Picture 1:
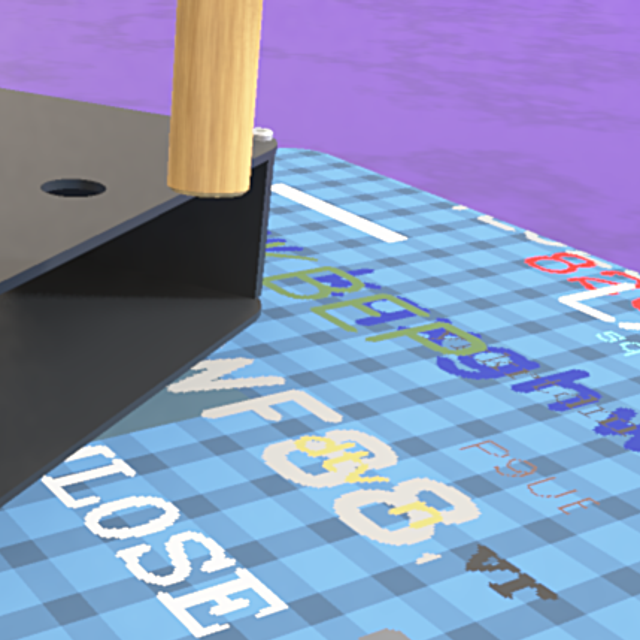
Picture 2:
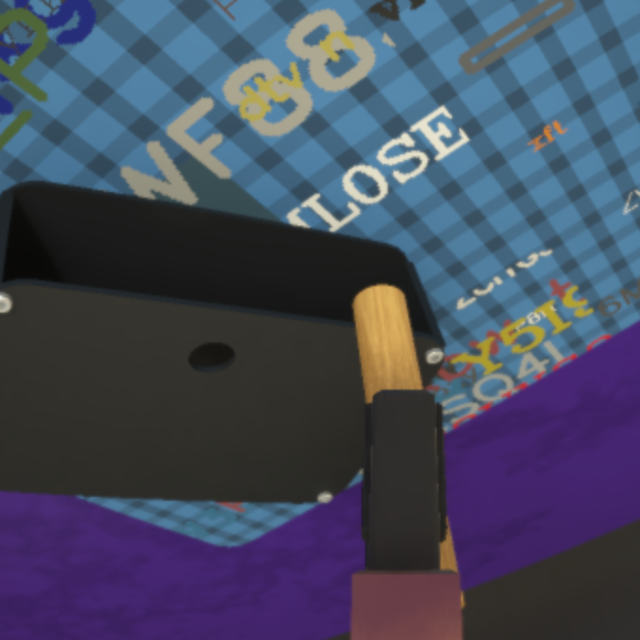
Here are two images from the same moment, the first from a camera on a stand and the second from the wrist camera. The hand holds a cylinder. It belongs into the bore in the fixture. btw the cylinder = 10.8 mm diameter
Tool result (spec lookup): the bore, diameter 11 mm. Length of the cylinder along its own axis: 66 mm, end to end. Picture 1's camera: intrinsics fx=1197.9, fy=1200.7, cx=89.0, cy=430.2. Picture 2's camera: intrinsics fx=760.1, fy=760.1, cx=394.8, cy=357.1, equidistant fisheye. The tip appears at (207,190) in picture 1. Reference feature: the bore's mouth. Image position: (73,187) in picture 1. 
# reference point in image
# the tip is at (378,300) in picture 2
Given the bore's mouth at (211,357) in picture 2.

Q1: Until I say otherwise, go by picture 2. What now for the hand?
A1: Tilt the cylinder's rear end 7° right, pivoting on its tip. Move the cylinder 3.83 cm left and 1.93 cm away from the camera. Then slide it straight in.
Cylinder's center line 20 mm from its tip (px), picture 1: (217,31)
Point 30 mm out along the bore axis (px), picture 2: (229,468)
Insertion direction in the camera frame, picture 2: [-0.26, -0.77, 0.58]
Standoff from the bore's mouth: 1.14 cm
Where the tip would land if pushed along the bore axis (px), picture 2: (365,262)
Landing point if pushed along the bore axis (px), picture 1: (201,272)
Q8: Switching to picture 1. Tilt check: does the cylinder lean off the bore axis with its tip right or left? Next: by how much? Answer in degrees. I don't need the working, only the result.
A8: 0°
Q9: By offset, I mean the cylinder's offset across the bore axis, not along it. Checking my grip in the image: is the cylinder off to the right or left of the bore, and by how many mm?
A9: Right, 19.7 mm
